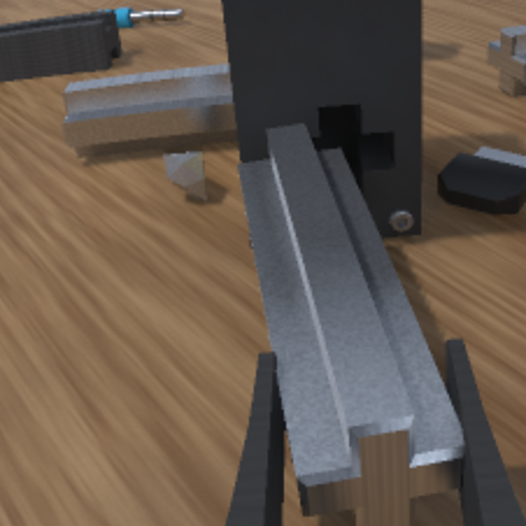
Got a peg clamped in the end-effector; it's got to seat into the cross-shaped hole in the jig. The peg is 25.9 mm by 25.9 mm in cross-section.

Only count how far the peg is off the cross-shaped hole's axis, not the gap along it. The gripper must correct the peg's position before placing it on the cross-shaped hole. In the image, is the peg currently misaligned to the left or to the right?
To the left

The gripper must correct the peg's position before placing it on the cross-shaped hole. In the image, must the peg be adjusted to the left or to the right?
To the right

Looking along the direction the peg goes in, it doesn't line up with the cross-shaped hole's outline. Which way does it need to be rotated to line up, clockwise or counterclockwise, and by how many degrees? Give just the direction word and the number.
clockwise 2

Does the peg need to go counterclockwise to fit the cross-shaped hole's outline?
No

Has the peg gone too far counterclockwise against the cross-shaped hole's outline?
Yes

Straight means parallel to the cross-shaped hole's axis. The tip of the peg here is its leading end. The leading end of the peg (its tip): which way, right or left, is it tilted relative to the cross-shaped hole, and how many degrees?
Left, 5°
